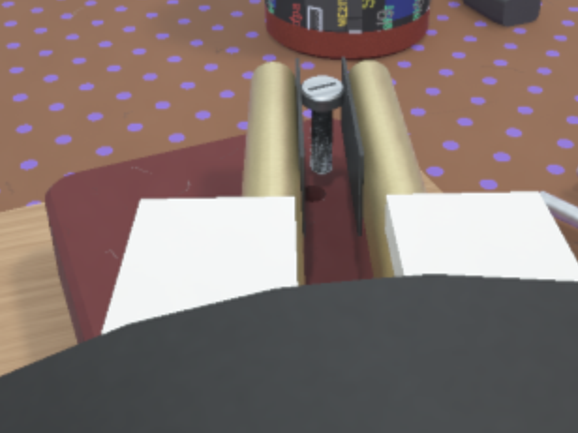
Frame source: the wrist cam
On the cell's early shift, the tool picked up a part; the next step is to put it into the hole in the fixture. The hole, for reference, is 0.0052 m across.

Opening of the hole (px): [311, 193]
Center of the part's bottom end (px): [321, 167]
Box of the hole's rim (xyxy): [297, 185, 326, 202]
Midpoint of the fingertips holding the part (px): [320, 92]
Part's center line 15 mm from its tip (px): [322, 99]
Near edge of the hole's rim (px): [311, 202]
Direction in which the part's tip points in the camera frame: [0.01, 0.83, 0.56]
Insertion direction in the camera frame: [0.01, 0.87, 0.49]
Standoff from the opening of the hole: 4 mm
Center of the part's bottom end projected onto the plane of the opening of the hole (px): [321, 185]
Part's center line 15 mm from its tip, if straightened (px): [322, 95]
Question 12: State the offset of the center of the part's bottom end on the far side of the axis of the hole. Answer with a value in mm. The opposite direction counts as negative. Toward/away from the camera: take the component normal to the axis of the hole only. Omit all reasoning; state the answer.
+3
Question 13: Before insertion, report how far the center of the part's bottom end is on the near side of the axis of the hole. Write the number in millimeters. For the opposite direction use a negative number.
-3
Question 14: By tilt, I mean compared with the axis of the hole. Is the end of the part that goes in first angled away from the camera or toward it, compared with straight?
away
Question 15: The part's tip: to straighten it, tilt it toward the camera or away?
Toward, by 5°.
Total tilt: 5°
